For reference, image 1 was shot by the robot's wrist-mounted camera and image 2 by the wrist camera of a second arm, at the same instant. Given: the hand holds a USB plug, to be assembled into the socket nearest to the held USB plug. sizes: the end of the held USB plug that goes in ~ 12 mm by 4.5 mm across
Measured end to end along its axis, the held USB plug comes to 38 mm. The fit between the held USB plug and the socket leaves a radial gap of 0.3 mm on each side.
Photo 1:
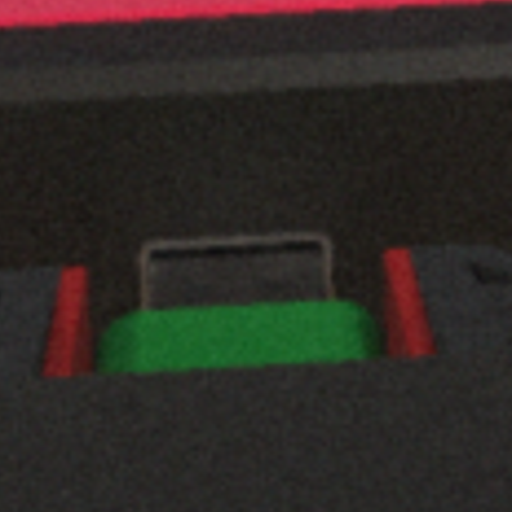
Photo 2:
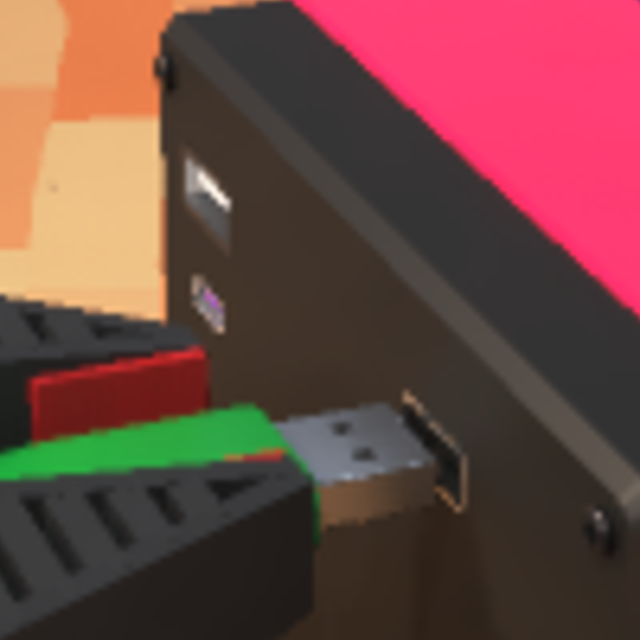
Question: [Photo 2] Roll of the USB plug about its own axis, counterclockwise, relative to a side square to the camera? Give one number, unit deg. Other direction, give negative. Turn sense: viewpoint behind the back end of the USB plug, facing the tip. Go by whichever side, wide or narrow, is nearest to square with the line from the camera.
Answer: -30.6

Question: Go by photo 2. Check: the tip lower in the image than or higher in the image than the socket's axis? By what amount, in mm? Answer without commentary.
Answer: higher, 0.2 mm

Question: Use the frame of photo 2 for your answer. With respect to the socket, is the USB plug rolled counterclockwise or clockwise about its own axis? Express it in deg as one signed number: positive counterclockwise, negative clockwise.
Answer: 0.0

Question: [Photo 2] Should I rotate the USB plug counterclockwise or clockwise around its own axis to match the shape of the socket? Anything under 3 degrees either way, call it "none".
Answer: none
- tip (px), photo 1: [237, 286]
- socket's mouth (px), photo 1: [236, 278]
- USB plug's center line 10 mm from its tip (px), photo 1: [239, 347]
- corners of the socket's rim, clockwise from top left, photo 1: [146, 249], [323, 239], [325, 308], [149, 318]
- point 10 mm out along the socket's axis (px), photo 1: [239, 339]
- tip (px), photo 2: [412, 453]
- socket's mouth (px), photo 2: [432, 451]
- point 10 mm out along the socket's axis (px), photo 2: [328, 471]
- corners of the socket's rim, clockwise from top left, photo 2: [405, 395], [462, 458], [460, 509], [404, 445]
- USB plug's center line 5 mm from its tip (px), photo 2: [359, 463]
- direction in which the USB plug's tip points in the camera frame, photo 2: [0.93, -0.19, 0.31]
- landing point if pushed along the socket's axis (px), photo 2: [432, 449]
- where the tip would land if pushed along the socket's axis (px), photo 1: [236, 275]
